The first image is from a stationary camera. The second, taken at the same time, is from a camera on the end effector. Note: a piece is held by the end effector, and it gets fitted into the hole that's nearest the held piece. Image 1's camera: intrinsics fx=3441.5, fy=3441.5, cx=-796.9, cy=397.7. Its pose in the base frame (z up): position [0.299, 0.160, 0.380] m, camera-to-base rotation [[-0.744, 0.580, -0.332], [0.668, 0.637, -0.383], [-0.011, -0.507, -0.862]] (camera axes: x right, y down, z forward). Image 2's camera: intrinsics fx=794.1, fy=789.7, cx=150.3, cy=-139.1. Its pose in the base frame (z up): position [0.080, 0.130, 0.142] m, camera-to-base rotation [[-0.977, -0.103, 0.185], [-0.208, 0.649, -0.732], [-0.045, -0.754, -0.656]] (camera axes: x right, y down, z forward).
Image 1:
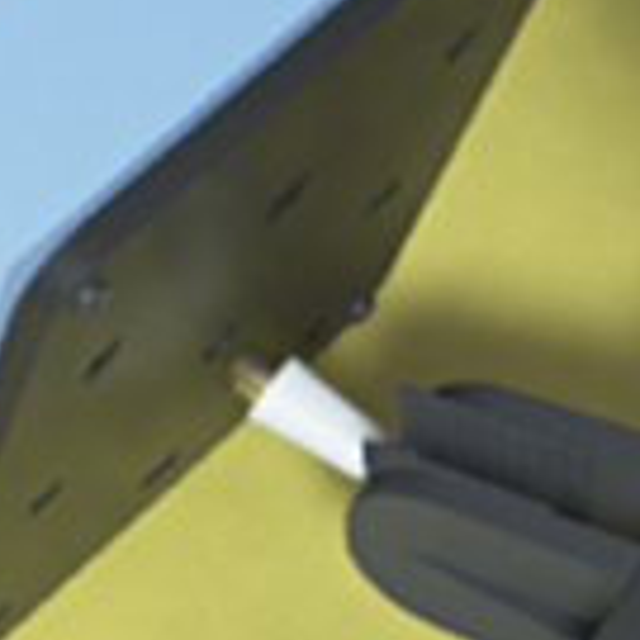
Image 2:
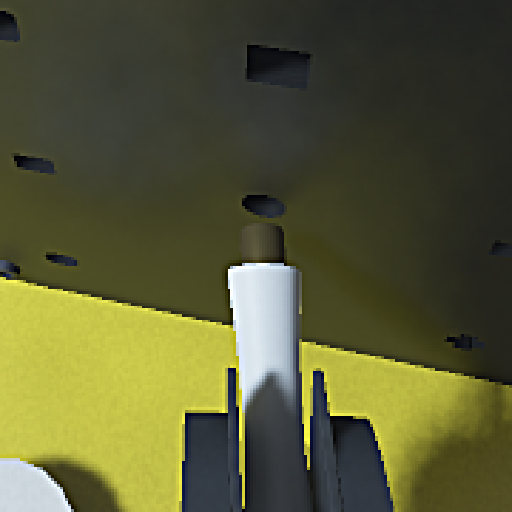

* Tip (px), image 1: (234, 362)
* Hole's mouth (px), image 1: (219, 343)
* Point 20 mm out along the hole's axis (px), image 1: (359, 456)
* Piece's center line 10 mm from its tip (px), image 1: (309, 413)
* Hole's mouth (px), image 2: (263, 206)
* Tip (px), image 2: (262, 230)
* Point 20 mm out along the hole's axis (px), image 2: (244, 389)
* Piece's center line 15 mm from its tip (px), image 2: (270, 373)
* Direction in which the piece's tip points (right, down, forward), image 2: [0.04, -0.73, 0.69]
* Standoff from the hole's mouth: 2.5 mm
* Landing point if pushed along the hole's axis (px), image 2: (264, 211)
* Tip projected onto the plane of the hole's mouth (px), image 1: (217, 348)
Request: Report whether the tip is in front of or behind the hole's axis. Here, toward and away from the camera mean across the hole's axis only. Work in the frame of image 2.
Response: Behind
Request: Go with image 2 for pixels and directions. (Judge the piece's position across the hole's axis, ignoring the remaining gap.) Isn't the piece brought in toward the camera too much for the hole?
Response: No
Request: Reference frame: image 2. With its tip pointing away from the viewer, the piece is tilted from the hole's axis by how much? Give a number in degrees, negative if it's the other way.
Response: -6
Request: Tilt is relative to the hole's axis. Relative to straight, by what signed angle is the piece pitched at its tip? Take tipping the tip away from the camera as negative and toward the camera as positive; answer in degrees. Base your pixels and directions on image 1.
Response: +10°
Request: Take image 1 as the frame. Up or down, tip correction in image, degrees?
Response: Up 5°
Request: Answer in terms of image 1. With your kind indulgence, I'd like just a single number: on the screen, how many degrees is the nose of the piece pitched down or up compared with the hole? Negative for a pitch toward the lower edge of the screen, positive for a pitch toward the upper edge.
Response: -5°
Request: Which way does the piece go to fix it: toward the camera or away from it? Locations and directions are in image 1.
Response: Toward the camera, 1.1 mm.
